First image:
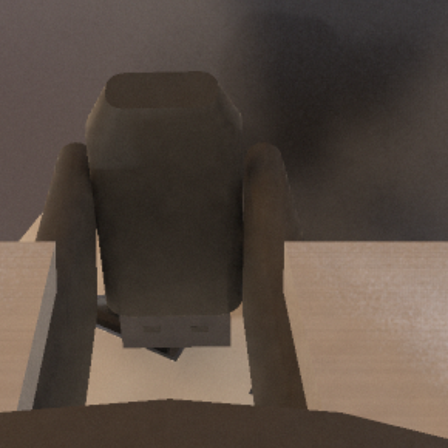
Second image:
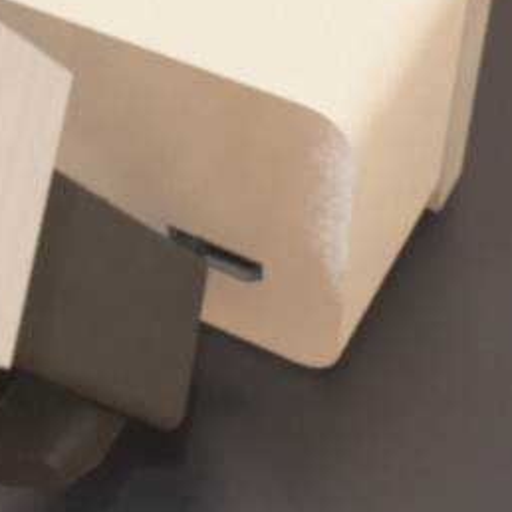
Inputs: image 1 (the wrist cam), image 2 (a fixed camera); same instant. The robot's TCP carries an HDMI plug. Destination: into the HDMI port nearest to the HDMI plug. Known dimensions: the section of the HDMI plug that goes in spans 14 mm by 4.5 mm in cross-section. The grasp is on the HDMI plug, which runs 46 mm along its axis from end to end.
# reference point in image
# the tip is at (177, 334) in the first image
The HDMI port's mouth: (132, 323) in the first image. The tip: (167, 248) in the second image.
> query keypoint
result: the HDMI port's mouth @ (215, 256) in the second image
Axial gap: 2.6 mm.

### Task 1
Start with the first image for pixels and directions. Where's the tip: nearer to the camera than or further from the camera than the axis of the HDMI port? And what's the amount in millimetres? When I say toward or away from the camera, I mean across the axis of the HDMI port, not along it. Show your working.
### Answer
The first image: tip at (177, 334), HDMI port at (132, 323)
The second image: tip at (167, 248), HDMI port at (215, 256)
Let g be the gap along the axis, d the offset away from the first image's camera, and s the offset to the right in the first image
s ≈ 6.1 mm
In the first image it looks -0.4 mm out along the axis: 0.68 g + 0.74 d - 0.02 s = -0.4
In the second image it looks -6.5 mm across the axis (right is positive): 0.61 d - 0.79 s = -6.5
Solving: g = 2.6 mm, d = -2.8 mm
Answer: 2.8 mm nearer
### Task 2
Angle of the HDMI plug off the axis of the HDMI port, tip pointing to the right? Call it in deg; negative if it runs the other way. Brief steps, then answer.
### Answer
Tip at (177, 334)
30 mm back along its center line: (167, 184)
If it were straight, that would be at (211, 163)
The difference has a component of 39.1 px to the left
At about 8.64 px/mm, that's 39.1 / 8.64 = 4.5 mm
Its back end leans asin(4.5 / 30) = 9° that way, so its tip points to the right
Answer: +9
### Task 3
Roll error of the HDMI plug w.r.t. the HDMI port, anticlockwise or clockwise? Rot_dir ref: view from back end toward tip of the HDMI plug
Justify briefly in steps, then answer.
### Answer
Across its tip, its midline runs from (123, 335) to (230, 333)
Matched to the HDMI port, that would run from (129, 317) to (226, 351)
So it's rolled about 24° anticlockwise
Answer: Anticlockwise
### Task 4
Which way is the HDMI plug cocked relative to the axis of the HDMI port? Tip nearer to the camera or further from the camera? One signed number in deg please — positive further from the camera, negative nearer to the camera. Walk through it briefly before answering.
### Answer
If it were straight, the HDMI plug would be seen about 43° from end-on
It's seen about 35° from end-on
Its back end leans 43 - 35 = 8° nearer to the camera, so its tip points further from the camera
Answer: +8
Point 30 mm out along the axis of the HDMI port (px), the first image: (160, 155)
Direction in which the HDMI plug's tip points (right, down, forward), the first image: [0.04, 0.63, 0.78]
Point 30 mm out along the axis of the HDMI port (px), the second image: (111, 412)
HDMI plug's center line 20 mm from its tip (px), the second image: (109, 338)
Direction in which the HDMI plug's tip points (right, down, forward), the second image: [0.44, -0.58, 0.68]
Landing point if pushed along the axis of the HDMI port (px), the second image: (175, 236)
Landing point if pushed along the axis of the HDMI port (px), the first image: (174, 347)
